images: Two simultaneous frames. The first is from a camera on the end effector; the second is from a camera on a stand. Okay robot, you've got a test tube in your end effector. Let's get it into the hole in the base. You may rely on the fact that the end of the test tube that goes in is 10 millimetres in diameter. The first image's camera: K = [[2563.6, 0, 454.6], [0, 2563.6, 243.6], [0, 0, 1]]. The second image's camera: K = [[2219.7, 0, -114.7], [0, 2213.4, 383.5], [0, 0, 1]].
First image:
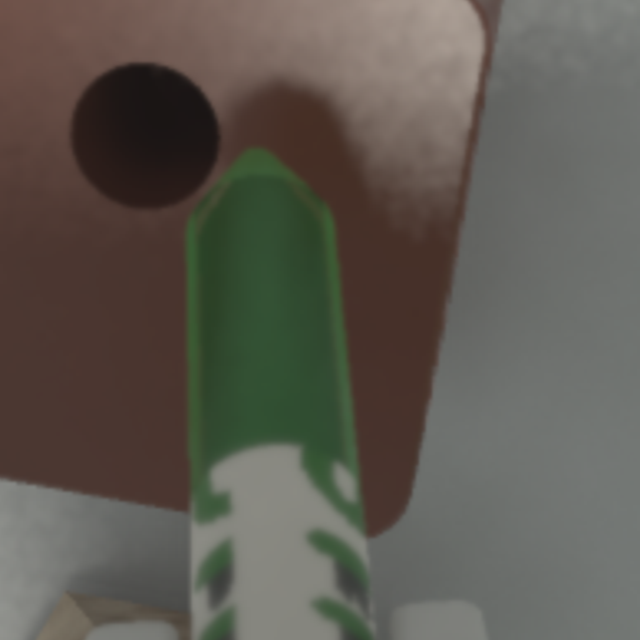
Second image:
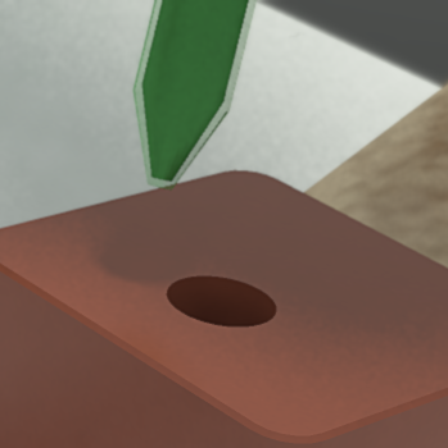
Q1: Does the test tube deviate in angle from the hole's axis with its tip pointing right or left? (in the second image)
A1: left
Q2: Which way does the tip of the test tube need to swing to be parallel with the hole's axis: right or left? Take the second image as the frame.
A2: right
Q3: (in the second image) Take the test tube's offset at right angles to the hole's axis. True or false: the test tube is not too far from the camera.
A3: False
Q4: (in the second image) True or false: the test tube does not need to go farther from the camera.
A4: True
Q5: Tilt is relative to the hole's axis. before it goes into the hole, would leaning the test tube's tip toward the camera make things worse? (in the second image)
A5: yes
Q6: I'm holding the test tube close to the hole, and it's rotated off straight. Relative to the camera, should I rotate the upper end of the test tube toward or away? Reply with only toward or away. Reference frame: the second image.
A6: toward
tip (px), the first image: [256, 162]
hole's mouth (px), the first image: [145, 136]
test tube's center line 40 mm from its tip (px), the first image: [278, 541]
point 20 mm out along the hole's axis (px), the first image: [94, 199]
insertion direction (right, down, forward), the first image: [0.05, -0.25, 0.97]
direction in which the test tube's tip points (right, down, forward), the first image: [-0.09, -0.58, 0.81]
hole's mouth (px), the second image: [221, 301]
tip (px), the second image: [159, 187]
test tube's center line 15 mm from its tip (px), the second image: [194, 42]
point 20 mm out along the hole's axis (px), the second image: [256, 119]
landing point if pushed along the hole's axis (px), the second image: [145, 267]
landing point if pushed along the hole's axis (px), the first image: [272, 135]
